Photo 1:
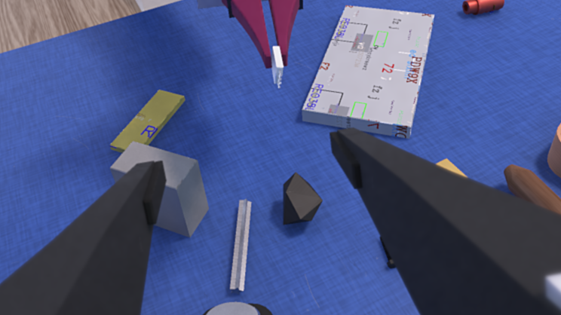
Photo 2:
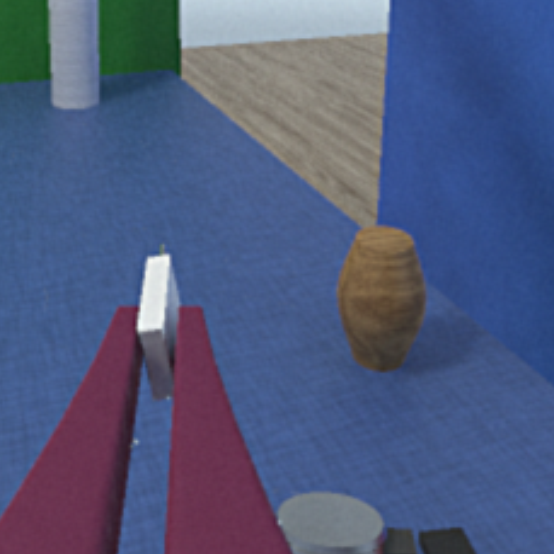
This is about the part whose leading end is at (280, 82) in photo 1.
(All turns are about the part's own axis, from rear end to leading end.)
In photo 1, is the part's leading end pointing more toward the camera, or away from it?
toward
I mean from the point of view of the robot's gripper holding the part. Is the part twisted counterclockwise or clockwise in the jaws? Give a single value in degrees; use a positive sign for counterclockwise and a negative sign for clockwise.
10
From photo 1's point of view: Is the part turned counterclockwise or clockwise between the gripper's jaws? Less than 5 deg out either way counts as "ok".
clockwise
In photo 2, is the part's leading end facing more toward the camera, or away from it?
away
